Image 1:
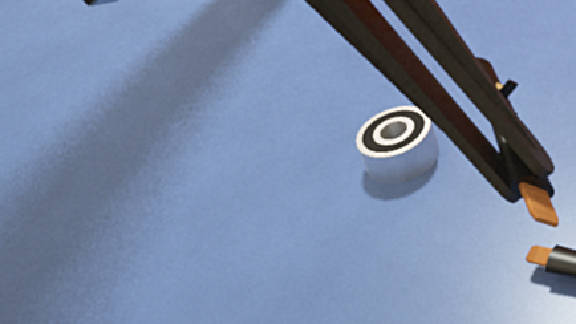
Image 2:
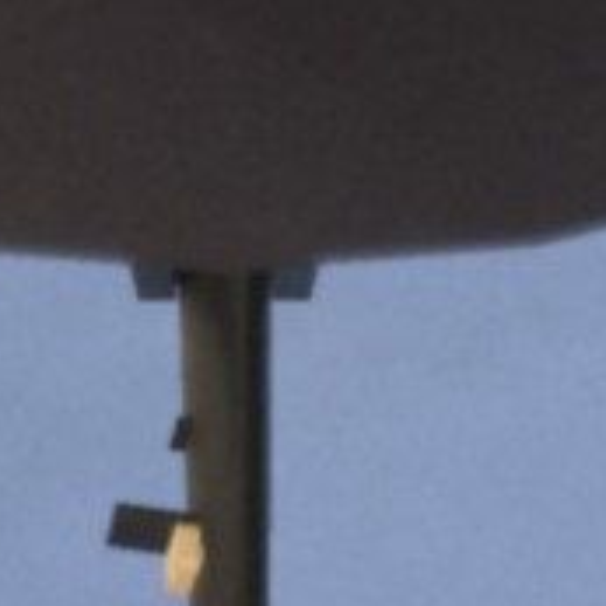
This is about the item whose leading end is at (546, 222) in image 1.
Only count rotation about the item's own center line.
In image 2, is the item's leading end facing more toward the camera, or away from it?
away

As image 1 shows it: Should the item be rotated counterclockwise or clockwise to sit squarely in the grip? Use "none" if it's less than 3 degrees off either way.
clockwise
